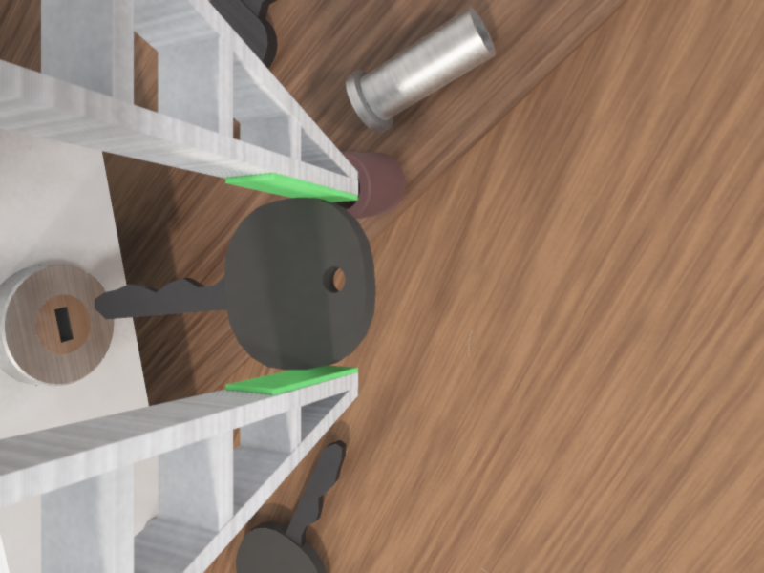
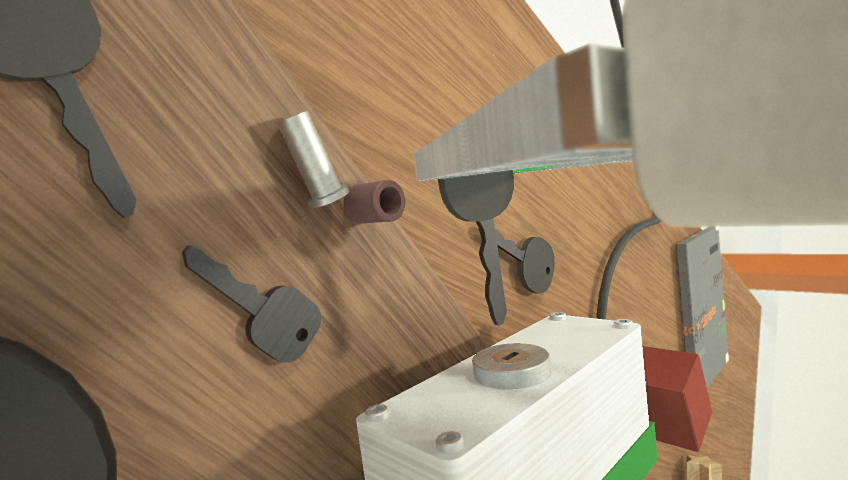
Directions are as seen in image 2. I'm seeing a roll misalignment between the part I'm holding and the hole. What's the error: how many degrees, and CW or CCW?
10.9° CW

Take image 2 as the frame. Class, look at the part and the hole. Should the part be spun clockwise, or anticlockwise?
anticlockwise

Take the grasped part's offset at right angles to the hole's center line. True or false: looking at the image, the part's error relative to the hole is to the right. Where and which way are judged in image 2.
False

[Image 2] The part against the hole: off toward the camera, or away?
toward the camera

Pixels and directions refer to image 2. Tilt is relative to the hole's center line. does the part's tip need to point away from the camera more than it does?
no

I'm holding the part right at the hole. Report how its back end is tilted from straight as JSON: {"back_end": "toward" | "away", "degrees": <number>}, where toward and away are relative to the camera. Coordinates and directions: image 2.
{"back_end": "toward", "degrees": 2.3}

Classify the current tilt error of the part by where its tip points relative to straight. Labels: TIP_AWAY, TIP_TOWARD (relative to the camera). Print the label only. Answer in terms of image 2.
TIP_AWAY

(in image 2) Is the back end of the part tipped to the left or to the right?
left

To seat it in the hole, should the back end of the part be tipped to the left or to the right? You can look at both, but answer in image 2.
right
